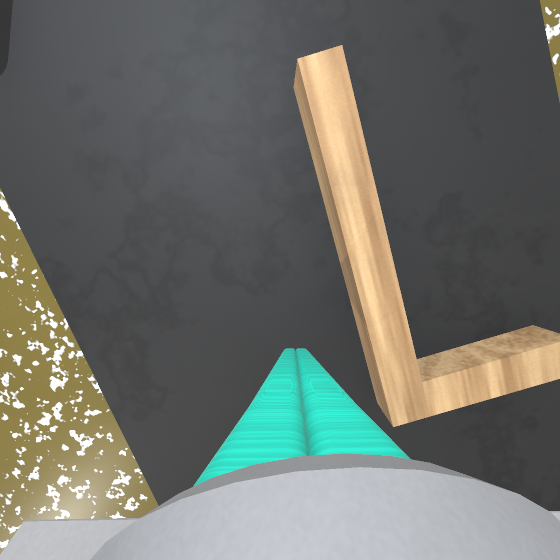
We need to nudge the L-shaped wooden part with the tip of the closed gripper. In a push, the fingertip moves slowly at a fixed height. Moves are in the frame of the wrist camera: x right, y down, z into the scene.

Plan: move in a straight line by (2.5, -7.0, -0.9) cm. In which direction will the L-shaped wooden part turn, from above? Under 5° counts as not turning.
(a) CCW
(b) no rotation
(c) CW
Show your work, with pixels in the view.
The push goes from (295, 352) to (361, 179).
In the view, it goes mostly up.
The center of mass is at (401, 290). Projected to the push's height, it's at (407, 292).
The push's line passes left of the center of mass.
Pushing up, left of the center of mass, turns it clockwise.
Answer: c
